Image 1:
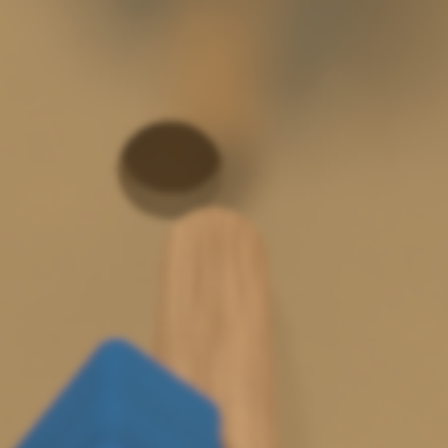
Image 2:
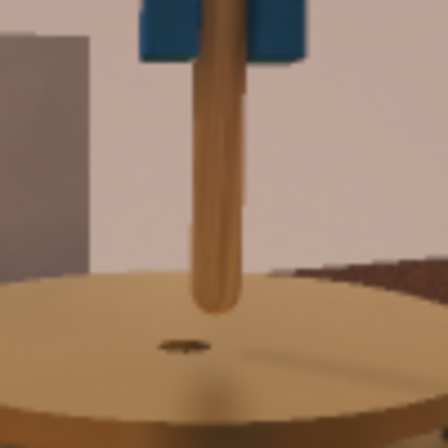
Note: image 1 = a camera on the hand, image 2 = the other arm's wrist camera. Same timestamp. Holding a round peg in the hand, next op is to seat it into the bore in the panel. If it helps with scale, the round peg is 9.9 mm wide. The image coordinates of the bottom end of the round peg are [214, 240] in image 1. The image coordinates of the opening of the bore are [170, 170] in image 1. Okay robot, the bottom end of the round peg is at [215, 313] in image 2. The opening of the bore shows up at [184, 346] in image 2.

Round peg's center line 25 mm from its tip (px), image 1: [212, 369]
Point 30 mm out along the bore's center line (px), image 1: [159, 311]
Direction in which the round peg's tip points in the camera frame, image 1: [0.03, -0.27, 0.96]
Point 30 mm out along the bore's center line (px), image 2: [186, 195]
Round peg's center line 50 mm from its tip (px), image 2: [219, 57]
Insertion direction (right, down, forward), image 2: [-0.02, 0.97, 0.26]
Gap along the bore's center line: 6.7 mm
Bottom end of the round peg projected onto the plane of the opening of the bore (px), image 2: [215, 346]
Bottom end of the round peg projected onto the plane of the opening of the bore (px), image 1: [215, 211]
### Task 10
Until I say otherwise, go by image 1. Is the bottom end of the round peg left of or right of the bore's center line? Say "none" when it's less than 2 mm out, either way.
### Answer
Right
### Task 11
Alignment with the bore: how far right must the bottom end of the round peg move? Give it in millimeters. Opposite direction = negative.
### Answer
-4.5
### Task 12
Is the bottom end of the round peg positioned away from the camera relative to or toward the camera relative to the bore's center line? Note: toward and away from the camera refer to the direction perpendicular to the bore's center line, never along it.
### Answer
Away
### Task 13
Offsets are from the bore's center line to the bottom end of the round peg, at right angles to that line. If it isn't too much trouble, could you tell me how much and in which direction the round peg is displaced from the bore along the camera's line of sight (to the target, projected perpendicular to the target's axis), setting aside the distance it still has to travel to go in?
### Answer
4.1 mm away from the camera
